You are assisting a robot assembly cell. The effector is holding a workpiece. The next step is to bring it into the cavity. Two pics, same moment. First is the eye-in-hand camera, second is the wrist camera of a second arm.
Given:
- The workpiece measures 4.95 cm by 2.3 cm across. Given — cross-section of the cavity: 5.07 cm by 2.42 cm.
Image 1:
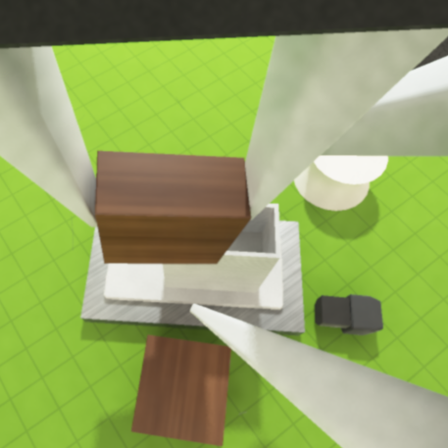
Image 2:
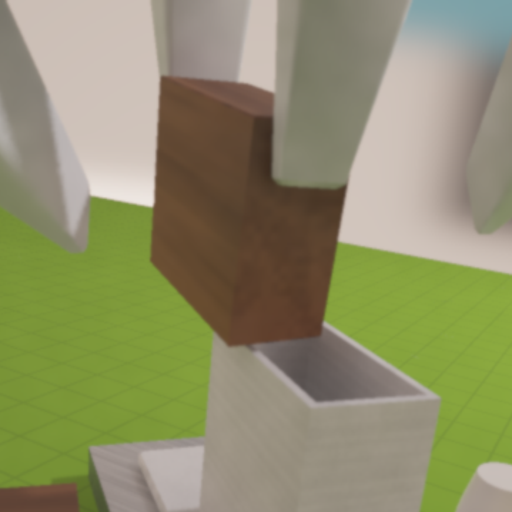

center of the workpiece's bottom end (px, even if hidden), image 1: x=160, y=240
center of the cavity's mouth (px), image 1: x=220, y=227
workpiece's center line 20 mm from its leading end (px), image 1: x=165, y=220
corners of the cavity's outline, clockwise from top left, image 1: x=168, y=201, x=274, y=207, x=276, y=253, x=165, y=247
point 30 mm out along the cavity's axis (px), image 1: x=229, y=190
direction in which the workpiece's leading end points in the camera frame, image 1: [-0.13, 0.30, 0.95]
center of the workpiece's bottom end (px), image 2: x=228, y=297
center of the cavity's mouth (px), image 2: x=314, y=353
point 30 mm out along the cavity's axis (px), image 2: x=332, y=214
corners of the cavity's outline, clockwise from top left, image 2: x=224, y=319, x=313, y=318, x=427, y=395, x=315, y=402
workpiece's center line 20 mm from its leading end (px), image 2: x=237, y=217
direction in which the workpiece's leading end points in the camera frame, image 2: [-0.14, 0.89, 0.44]
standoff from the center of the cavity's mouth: 5.1 mm
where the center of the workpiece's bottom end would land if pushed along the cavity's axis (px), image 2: x=226, y=317
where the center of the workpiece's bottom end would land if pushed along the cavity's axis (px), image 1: x=161, y=245

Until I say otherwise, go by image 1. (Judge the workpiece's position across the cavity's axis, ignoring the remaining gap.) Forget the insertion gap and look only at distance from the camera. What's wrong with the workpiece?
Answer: Too close to the camera.

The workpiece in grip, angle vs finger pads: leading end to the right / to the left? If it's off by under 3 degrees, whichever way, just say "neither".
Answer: left

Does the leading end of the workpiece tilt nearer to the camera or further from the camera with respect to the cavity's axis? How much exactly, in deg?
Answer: 2 degrees further

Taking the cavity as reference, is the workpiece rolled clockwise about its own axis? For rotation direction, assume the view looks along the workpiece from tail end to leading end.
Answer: no

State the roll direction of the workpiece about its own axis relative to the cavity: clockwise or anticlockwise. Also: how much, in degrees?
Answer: 6 degrees anticlockwise

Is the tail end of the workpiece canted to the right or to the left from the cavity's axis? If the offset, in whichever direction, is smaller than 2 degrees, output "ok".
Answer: right

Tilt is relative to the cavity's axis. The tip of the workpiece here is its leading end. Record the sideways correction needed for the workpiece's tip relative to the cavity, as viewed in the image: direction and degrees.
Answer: Right, 8°

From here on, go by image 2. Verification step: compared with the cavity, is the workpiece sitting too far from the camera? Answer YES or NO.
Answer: YES

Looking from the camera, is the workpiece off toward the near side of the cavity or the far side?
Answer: Far side
